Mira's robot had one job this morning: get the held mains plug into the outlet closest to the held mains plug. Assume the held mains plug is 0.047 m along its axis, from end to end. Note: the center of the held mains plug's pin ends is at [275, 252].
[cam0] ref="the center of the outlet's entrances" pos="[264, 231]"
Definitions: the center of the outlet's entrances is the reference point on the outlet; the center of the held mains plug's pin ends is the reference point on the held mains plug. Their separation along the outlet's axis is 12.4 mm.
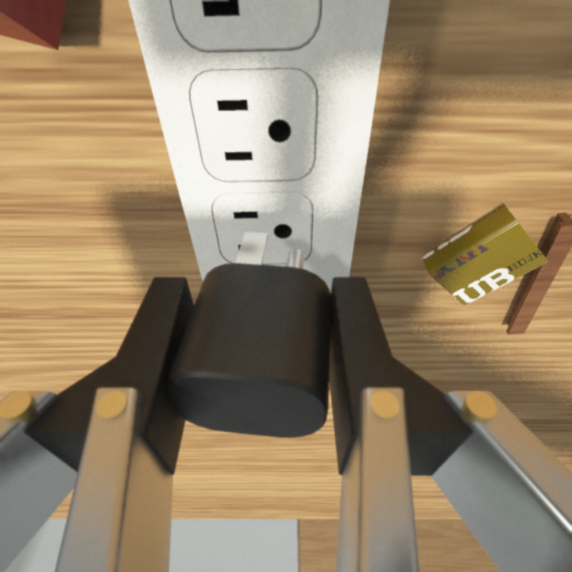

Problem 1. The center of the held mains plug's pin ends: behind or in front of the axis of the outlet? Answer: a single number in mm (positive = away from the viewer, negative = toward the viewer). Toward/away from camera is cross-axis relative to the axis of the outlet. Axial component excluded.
-2
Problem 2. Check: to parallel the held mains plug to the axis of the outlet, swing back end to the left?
No
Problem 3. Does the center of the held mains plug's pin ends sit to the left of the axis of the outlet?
No
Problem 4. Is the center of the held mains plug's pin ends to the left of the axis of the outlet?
No
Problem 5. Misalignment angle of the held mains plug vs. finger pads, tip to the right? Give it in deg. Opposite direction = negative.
+5.8
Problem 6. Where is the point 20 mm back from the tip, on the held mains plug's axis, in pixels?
[265, 305]
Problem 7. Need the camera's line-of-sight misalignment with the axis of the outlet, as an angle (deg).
37.5
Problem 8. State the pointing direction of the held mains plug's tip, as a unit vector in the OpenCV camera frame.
[0.10, -0.71, 0.69]
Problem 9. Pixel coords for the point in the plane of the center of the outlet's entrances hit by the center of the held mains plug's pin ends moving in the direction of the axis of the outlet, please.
[276, 226]
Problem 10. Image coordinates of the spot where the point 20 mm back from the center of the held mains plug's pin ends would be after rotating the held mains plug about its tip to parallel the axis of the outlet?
[274, 305]
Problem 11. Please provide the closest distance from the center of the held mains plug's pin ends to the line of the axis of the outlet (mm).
4
